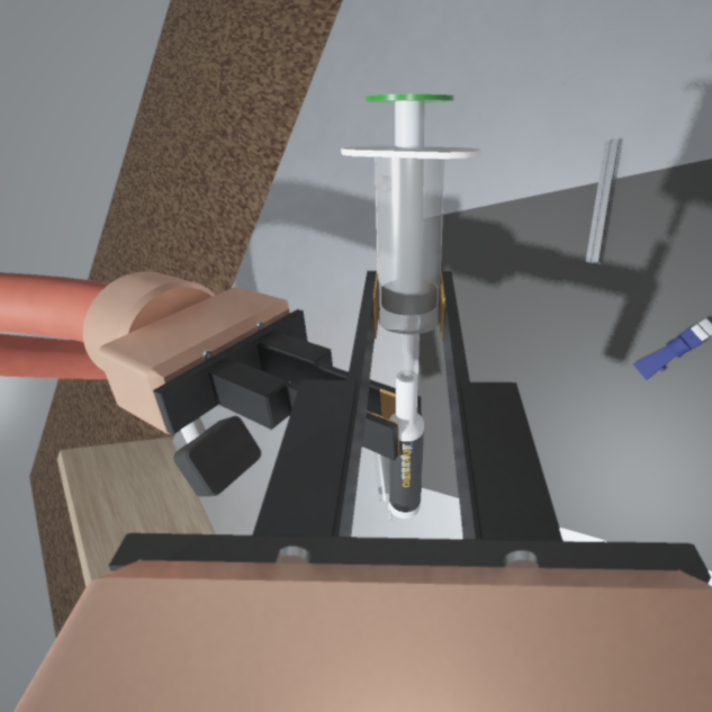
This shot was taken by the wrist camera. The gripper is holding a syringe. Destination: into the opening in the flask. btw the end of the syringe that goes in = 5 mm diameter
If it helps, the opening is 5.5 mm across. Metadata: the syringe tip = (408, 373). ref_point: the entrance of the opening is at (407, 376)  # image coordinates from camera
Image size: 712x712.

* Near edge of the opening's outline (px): (407, 380)
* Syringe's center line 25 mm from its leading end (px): (408, 314)
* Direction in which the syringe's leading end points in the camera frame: [0.00, 0.92, 0.39]
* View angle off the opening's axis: 54°
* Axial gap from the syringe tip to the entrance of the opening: 3.0 mm
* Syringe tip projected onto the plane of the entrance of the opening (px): (408, 379)
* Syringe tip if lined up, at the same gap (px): (407, 370)
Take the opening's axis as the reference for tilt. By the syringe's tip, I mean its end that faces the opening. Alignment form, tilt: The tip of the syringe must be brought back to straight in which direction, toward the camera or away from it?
The tip must be brought back 4° away from the camera.
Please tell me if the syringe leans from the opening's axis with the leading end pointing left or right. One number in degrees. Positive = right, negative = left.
1
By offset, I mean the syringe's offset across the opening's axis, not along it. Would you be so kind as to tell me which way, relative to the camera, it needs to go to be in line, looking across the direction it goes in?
Away from the camera
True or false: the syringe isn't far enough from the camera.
True
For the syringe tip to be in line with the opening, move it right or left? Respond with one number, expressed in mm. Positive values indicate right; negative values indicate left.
-0.6
